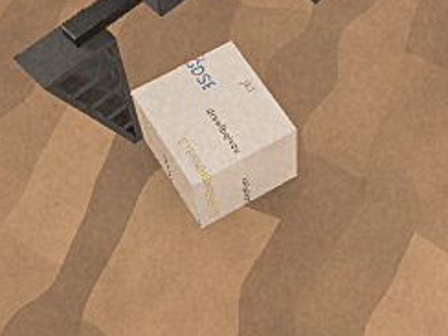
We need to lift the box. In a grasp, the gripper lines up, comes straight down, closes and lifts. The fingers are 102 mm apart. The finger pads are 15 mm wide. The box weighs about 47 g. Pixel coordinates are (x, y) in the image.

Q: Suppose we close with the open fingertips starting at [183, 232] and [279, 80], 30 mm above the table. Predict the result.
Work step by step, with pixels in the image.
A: Way in: clear.
The fingers overlap it by 18 mm from their tips.
Width at the pads: 72 mm
Once gripped, the pads press on it about 15° from head-on.
Weight: about 47 g
Center of mass: [216, 134], 18 mm horizontally from the middle of where it's gripped
The pads can hold that.
Answer: It's held firmly, and lifts cleanly.
